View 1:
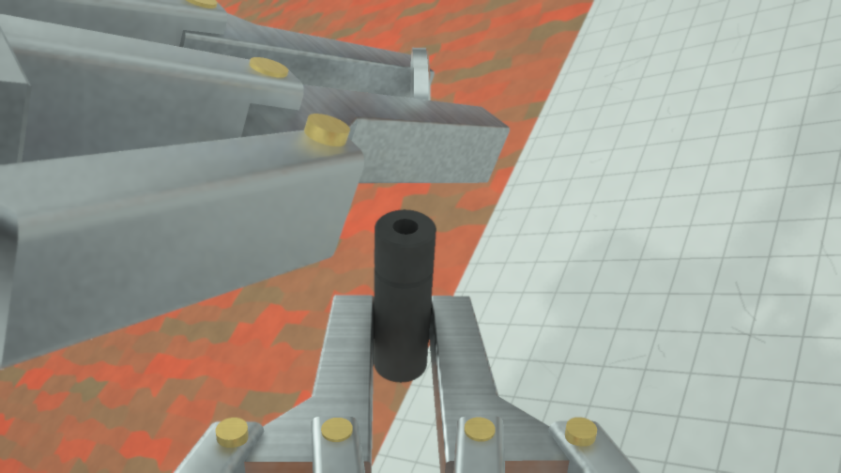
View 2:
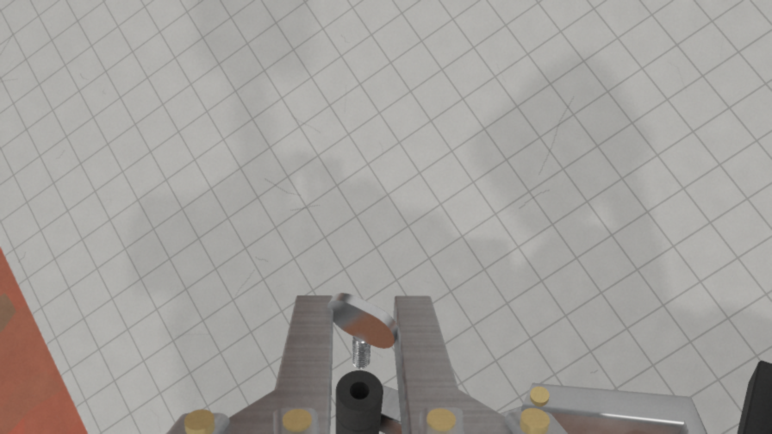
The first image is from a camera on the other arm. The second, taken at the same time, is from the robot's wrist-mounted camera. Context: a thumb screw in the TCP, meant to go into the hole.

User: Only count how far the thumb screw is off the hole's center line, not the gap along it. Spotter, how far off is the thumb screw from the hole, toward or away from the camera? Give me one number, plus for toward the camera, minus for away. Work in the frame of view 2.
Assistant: -1.6 mm
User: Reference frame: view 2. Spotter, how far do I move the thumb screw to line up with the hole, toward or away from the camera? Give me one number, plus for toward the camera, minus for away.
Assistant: +1.6 mm
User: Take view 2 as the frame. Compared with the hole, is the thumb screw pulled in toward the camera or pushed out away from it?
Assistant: Pushed out
